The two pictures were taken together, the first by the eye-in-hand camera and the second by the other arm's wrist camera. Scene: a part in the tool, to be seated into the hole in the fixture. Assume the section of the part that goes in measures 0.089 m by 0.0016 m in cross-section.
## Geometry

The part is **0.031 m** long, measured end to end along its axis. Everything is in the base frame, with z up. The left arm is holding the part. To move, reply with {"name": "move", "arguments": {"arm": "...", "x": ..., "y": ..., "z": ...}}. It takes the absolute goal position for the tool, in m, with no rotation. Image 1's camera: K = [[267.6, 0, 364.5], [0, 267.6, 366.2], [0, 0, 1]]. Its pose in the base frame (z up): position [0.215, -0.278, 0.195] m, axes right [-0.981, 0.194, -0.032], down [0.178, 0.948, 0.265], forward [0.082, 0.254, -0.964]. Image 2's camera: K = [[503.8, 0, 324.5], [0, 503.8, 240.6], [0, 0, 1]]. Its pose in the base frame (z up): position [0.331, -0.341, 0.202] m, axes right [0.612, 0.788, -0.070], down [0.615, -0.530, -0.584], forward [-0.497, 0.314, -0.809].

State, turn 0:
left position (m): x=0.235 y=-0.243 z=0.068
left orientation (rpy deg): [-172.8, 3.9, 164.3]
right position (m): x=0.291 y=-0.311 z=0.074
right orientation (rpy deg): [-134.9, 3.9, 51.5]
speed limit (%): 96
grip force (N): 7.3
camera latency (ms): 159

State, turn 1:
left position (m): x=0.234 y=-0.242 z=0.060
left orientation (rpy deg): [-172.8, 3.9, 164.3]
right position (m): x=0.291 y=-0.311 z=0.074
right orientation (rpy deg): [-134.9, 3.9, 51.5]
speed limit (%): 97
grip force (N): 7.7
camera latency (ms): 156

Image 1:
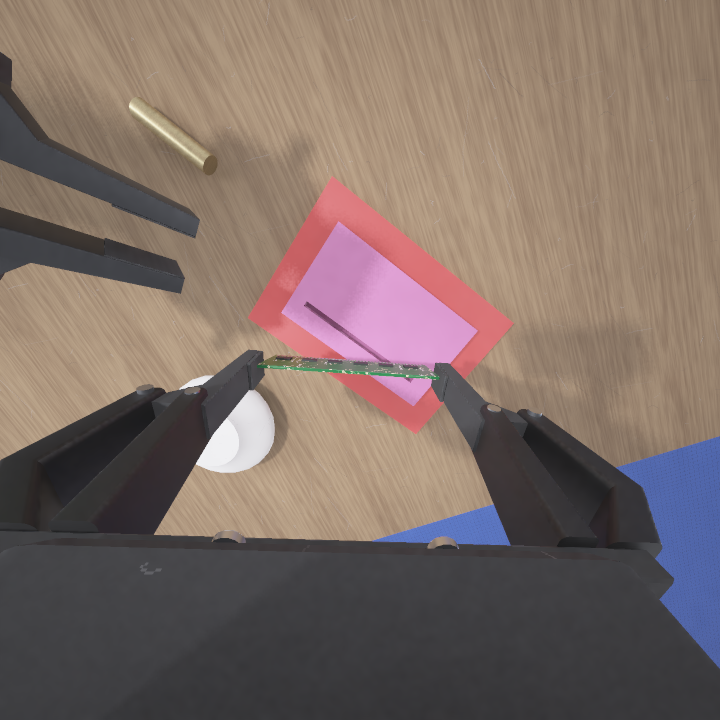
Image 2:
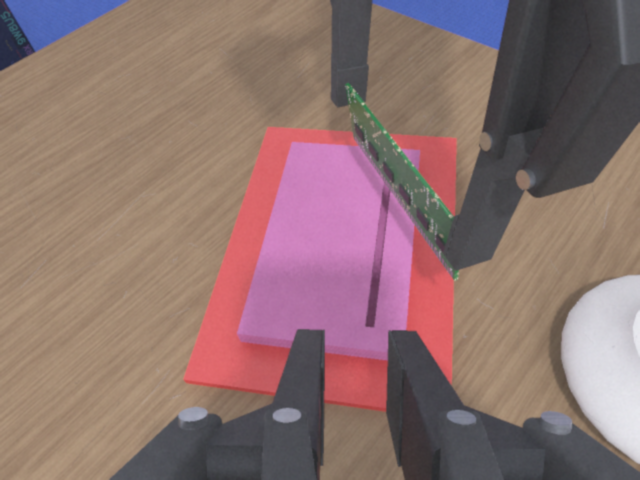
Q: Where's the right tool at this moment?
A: x=0.291 y=-0.311 z=0.074
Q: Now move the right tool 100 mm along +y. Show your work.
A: Now at x=0.291 y=-0.311 z=0.074
Move by x=0.000 y=0.100 z=0.000
x: 0.291 + 0.000 = 0.291
y: -0.311 + 0.100 = -0.211
z: 0.074 + 0.000 = 0.074
Answer: {"name": "move", "arguments": {"arm": "right", "x": 0.291, "y": -0.211, "z": 0.074}}
